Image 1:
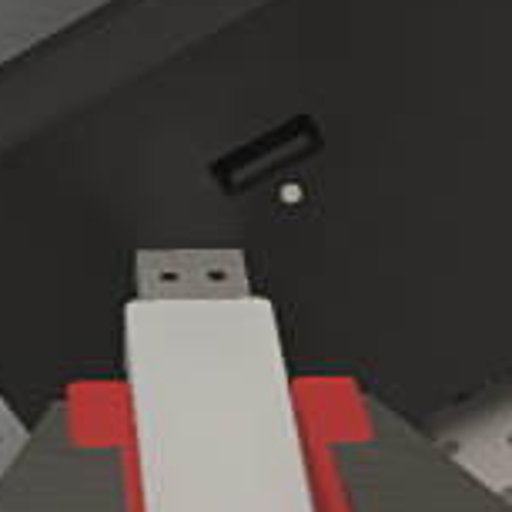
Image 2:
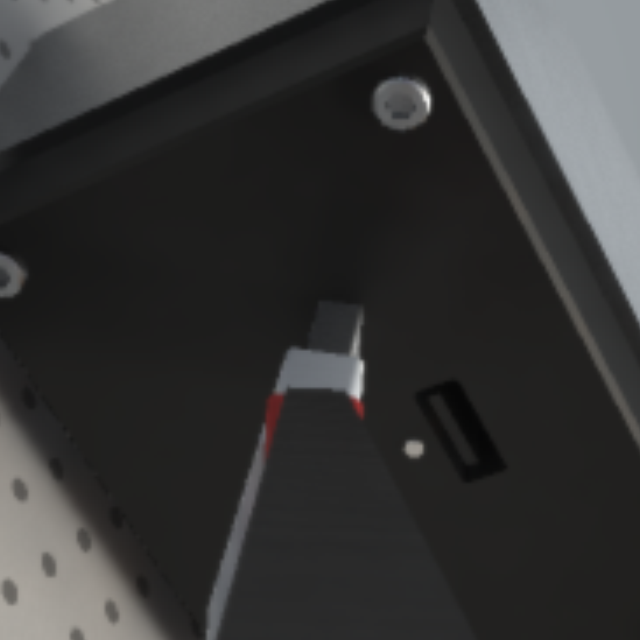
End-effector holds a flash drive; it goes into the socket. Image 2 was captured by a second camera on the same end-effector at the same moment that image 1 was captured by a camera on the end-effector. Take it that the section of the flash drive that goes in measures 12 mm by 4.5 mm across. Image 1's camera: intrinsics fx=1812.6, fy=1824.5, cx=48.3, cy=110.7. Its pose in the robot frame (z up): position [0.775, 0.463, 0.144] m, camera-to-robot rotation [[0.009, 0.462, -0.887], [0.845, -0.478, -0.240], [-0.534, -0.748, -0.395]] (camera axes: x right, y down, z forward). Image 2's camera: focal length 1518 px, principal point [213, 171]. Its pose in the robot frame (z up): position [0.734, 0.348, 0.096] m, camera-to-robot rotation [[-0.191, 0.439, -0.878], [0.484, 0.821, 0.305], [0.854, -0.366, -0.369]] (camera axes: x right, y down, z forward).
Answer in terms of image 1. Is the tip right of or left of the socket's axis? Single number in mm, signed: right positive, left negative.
-11
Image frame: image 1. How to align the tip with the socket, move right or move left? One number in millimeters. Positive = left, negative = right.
-11
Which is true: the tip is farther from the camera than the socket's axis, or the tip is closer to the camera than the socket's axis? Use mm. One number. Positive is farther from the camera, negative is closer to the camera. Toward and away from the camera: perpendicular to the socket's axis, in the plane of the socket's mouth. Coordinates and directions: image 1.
12
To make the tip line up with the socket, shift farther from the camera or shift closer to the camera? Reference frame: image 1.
Closer
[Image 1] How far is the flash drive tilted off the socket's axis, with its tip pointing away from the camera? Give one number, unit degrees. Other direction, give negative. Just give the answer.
-1
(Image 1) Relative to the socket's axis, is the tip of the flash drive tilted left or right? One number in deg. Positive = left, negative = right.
-1
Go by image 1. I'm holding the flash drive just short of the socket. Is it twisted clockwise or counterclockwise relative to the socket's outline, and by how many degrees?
Clockwise, 31 degrees.
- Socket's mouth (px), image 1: [267, 156]
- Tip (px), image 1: [188, 265]
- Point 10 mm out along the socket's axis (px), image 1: [279, 201]
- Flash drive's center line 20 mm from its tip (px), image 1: [203, 371]
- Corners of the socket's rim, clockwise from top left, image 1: [205, 166], [306, 110], [329, 146], [228, 201]
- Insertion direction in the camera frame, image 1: [-0.02, -0.46, 0.89]
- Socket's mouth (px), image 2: [460, 431]
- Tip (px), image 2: [337, 350]
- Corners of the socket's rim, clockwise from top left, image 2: [411, 393], [457, 377], [509, 469], [463, 484]
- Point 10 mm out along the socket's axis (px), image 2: [456, 491]
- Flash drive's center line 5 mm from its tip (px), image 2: [330, 376]
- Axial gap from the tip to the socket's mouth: 0 mm
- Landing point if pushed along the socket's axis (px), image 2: [337, 348]
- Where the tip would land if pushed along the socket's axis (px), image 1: [188, 264]
